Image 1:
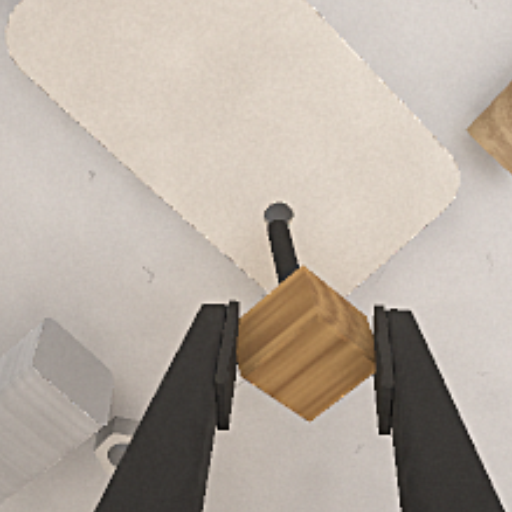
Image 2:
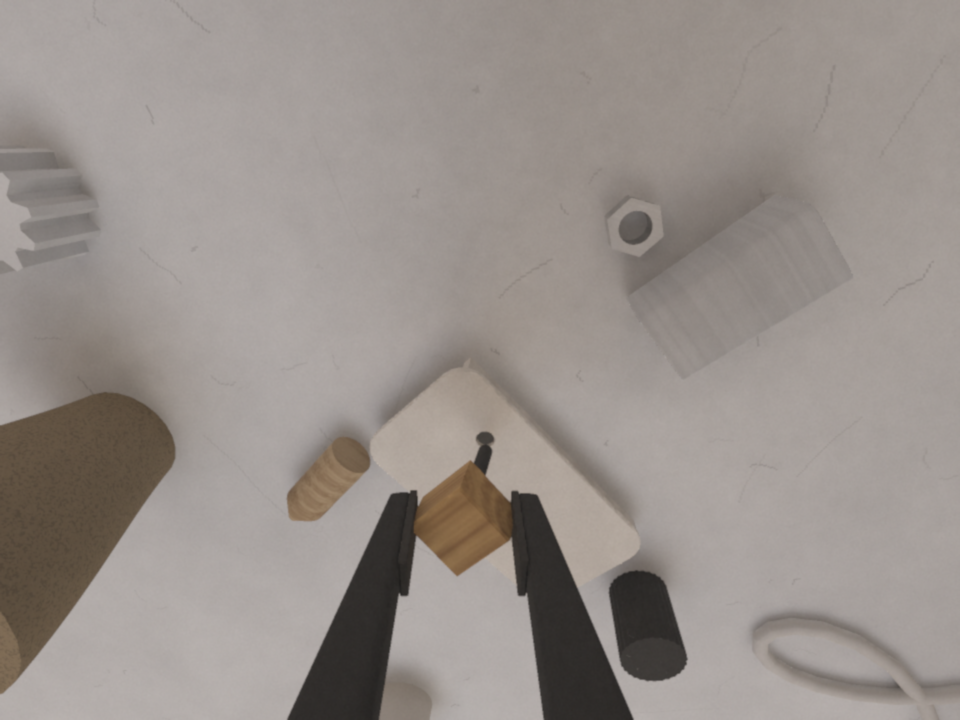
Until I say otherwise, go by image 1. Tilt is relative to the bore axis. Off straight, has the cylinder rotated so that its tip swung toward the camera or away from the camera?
Toward the camera
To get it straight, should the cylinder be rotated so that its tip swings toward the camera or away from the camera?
Away from the camera
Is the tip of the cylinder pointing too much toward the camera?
Yes
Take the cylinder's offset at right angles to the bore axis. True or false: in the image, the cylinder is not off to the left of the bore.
False
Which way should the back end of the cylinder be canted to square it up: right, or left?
It should be canted left.
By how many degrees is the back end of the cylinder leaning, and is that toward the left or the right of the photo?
2°, toward the right.
